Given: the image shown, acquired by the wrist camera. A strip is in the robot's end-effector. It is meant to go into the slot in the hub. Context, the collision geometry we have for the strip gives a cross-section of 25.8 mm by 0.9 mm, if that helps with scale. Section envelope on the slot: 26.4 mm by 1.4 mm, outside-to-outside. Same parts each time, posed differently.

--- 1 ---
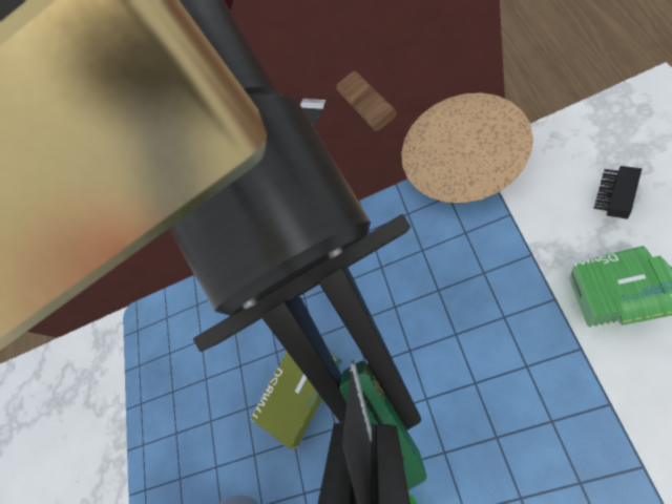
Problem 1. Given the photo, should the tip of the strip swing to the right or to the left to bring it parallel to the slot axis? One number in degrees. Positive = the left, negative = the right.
+2
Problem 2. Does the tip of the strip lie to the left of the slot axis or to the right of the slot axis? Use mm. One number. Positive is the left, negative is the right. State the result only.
+5.8

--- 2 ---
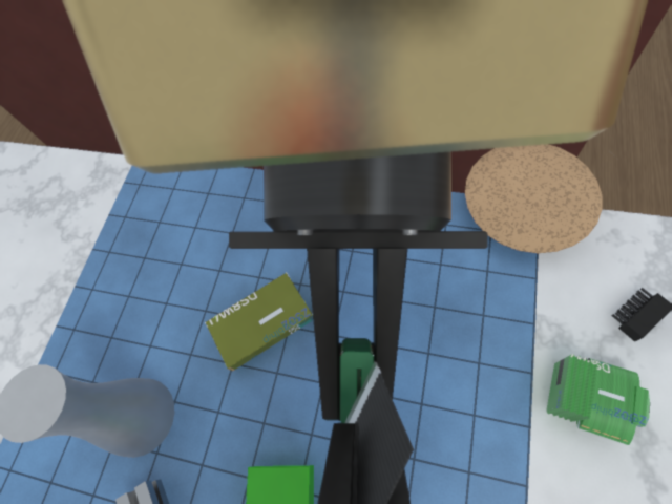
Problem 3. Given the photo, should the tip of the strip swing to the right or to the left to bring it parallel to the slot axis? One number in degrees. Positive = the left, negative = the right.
-5

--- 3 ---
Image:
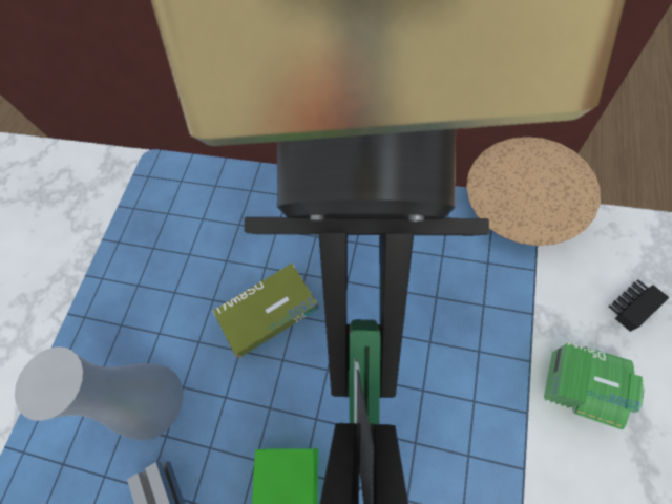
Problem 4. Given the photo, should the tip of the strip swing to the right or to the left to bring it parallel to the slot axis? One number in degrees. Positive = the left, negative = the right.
-3
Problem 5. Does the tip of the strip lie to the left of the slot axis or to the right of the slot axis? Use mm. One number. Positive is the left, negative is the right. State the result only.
+3.9
